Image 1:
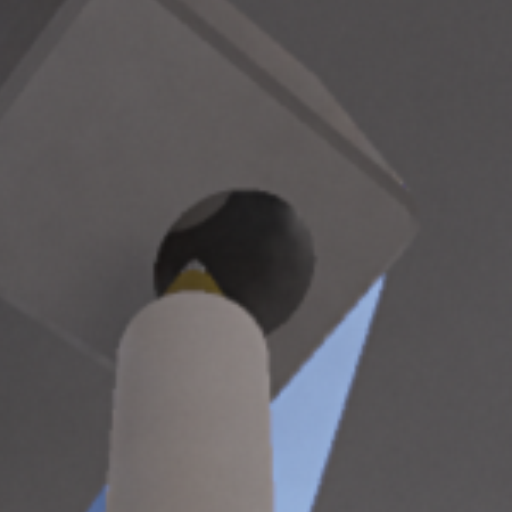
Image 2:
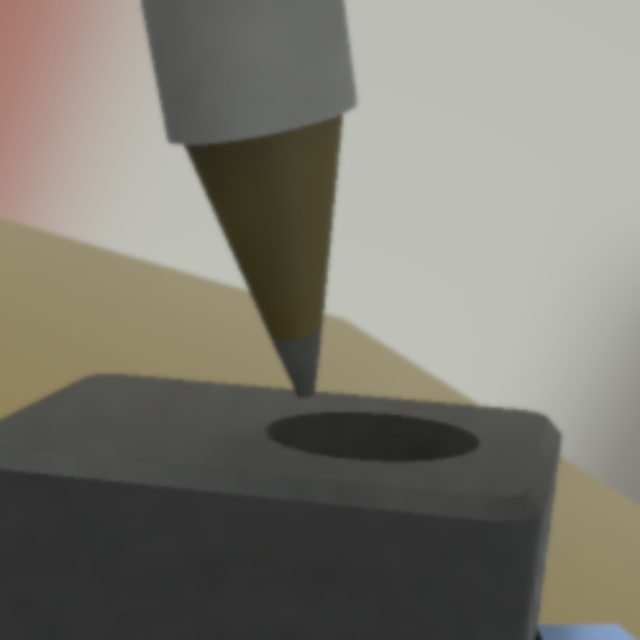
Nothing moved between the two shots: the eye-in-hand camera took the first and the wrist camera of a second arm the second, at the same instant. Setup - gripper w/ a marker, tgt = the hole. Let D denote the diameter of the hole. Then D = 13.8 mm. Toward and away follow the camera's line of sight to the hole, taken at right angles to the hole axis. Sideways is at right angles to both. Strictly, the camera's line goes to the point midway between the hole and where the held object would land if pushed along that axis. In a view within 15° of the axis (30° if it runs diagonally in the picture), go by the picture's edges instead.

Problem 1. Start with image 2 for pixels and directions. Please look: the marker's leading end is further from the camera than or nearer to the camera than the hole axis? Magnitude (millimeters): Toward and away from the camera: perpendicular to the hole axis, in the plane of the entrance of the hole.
1 mm nearer
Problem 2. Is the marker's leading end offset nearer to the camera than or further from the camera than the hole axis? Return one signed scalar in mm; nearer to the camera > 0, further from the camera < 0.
1
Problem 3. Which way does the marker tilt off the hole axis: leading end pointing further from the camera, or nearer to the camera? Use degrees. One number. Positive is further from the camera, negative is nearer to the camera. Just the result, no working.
7
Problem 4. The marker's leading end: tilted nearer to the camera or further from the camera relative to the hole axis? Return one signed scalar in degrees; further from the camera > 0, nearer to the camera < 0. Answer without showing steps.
7
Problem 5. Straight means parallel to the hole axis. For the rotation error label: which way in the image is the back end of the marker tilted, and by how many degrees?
Left, 12°
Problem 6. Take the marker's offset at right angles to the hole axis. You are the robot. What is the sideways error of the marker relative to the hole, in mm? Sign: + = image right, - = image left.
-4 mm
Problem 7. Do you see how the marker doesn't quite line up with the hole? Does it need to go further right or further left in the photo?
It needs to go further right.
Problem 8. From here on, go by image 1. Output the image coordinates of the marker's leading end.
[194, 267]
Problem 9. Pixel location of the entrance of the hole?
[234, 269]
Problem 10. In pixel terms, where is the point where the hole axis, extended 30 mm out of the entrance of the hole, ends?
[339, 446]
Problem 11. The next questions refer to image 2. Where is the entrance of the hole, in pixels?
[371, 435]
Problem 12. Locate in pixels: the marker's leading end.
[306, 395]
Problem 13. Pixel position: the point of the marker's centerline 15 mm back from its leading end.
[266, 149]
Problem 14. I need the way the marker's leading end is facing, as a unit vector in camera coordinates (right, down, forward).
[0.18, 0.86, 0.48]
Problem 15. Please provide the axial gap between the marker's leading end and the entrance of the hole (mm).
2
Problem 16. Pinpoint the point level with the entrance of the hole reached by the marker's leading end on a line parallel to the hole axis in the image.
[304, 433]
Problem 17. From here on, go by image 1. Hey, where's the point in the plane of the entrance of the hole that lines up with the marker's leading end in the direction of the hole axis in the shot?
[187, 255]
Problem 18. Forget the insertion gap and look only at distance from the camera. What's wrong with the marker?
Too close to the camera.
